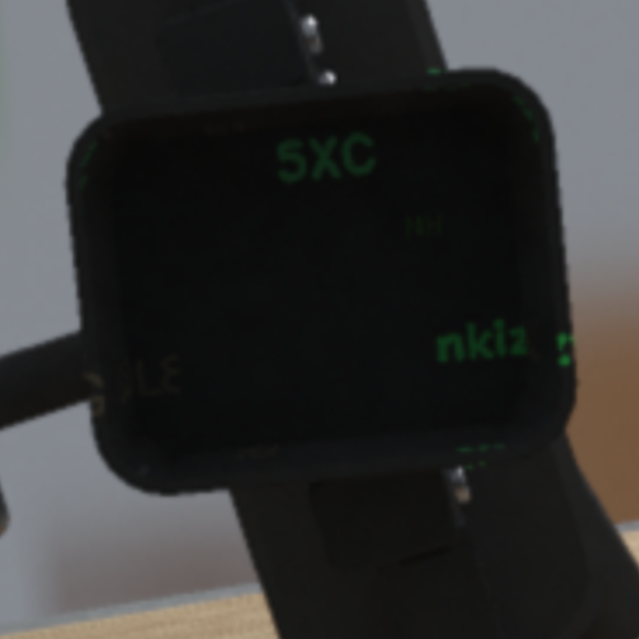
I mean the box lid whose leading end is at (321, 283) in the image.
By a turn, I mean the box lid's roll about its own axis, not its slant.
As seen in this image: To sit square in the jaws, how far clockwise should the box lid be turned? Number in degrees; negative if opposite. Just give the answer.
-13
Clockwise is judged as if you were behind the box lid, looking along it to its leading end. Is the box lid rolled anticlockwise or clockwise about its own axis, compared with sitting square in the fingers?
anticlockwise
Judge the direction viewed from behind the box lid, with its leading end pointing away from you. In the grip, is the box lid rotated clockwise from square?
no
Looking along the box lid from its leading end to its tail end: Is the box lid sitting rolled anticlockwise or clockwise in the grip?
clockwise
